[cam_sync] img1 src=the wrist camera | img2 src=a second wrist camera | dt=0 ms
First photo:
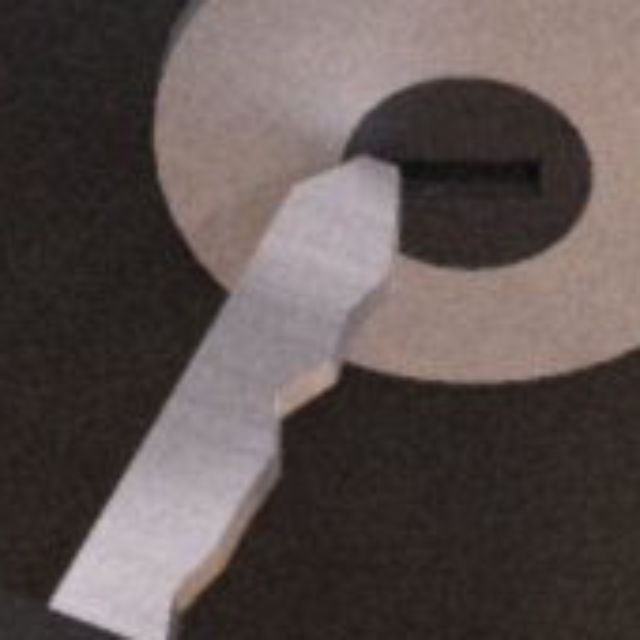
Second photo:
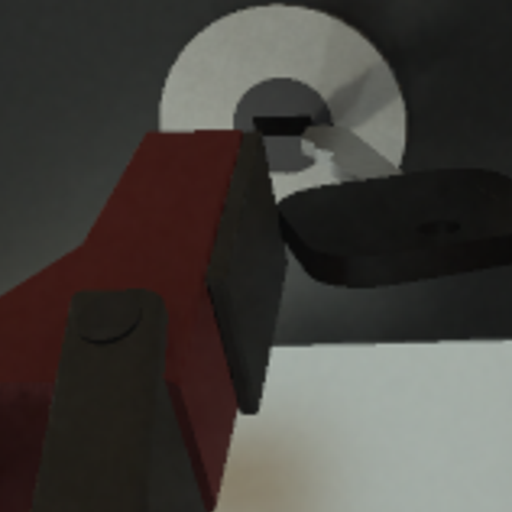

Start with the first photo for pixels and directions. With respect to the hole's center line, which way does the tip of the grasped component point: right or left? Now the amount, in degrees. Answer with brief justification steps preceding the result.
Tip at x=382, y=175
20 mm back along its center line: x=200, y=496
If it were straight, that would be at x=368, y=518
The difference has a component of 171.9 px left
At about 22.24 px/mm, that's 171.9 / 22.24 = 7.7 mm
Its rear end leans asin(7.7 / 20) = 23° that way, so its tip points right
Answer: Right, 23°
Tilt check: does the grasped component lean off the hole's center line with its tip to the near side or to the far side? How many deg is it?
Near side, 4°
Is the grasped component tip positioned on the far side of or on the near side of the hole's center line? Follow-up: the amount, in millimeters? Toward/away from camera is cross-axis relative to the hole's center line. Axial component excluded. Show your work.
The first photo: tip at x=382, y=175, hole at x=467, y=179
The second photo: tip at x=316, y=132, hole at x=283, y=126
Let g be the gap along the axis, d the offset away from the first photo's camera, and s the offset to the right in the first photo
s ≈ -4.2 mm
In the first photo it looks -0.1 mm out along the axis: 0.71 g + 0.7 d + 0.02 s = -0.1
In the second photo it looks -1.6 mm out along the axis: 0.32 g - 0.79 d + 0.53 s = -1.6
Solving: g = 0.5 mm, d = -0.6 mm
Answer: Near side, 0.6 mm
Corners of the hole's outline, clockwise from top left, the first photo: x=392, y=159, x=541, y=159, x=540, y=199, x=396, y=199
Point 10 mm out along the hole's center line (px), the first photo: x=465, y=341
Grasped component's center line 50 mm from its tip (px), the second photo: x=450, y=252
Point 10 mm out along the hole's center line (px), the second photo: x=266, y=148
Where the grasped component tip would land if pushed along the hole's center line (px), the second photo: x=316, y=131
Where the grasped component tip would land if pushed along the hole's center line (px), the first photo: x=382, y=166
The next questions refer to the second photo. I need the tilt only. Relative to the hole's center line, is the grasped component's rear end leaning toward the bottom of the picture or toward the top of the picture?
Up
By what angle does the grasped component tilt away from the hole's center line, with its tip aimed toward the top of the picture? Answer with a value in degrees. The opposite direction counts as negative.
-2
